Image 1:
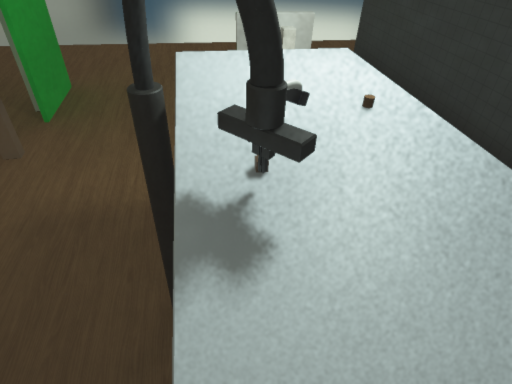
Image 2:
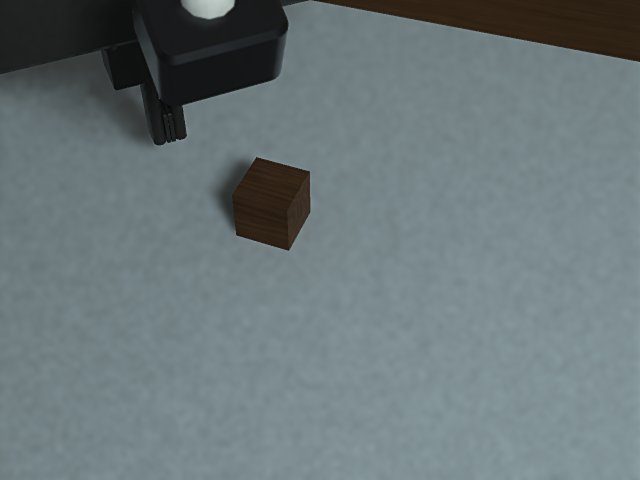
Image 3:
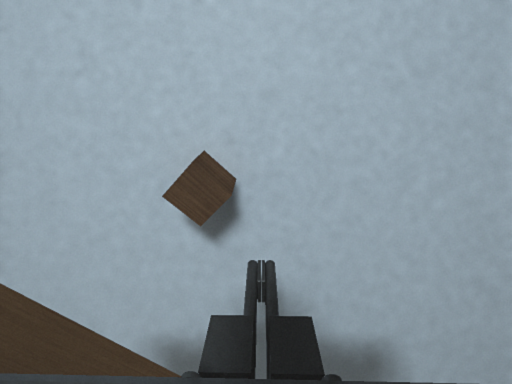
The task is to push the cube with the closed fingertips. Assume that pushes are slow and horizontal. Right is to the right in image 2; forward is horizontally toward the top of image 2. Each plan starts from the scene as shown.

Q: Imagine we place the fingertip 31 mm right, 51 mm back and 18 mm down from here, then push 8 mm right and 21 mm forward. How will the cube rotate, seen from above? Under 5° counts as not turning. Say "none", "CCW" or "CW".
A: none

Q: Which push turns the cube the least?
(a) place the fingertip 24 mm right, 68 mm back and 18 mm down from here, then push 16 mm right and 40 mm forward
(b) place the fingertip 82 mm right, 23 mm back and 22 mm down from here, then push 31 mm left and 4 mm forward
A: (a)

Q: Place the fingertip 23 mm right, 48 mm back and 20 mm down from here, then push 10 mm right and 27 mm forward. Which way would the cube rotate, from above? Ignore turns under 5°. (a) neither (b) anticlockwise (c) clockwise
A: c

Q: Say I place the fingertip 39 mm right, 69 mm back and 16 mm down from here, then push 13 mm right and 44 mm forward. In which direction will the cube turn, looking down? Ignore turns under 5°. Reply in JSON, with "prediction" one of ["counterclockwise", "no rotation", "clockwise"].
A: {"prediction": "counterclockwise"}

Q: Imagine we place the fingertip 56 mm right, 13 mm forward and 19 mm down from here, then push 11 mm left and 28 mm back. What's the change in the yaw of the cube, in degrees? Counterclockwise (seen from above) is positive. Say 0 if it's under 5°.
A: 0

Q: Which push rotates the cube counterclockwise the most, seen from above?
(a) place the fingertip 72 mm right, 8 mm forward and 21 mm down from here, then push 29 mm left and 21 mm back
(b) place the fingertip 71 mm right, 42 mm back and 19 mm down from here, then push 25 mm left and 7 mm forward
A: (a)
